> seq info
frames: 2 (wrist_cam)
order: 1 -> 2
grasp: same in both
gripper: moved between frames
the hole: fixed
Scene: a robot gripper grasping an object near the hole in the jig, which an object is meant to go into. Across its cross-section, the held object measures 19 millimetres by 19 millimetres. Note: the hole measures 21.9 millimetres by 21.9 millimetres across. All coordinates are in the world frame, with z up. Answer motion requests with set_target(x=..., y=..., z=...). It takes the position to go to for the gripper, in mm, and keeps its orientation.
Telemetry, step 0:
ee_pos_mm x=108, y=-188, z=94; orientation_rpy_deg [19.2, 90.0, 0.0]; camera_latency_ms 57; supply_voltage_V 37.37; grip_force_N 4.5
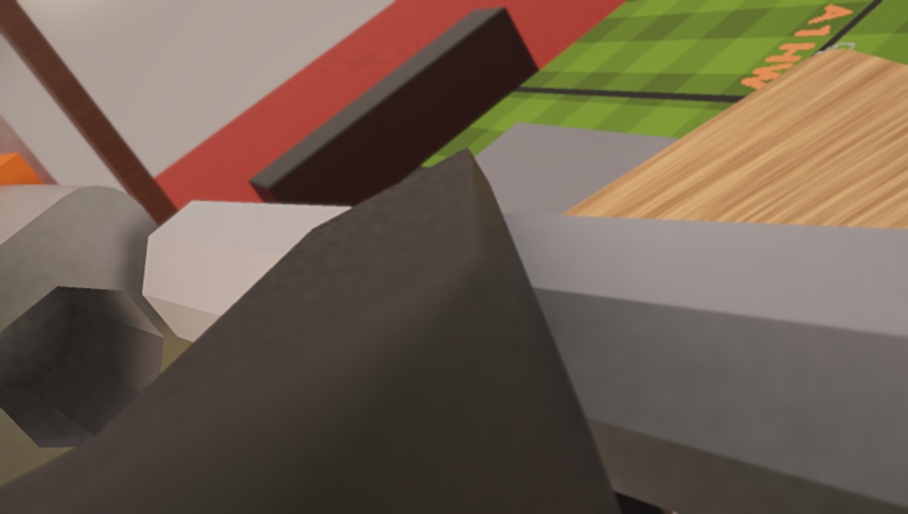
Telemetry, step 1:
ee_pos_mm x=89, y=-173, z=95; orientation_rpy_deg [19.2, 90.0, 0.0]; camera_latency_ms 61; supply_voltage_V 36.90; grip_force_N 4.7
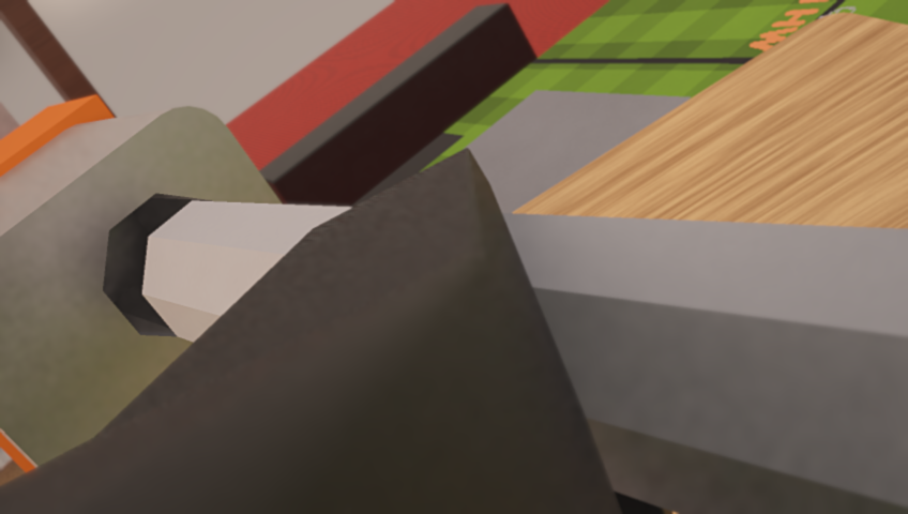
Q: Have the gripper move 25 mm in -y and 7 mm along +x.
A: set_target(x=96, y=-198, z=95)
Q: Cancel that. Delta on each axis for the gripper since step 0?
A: x=-19, y=15, z=1
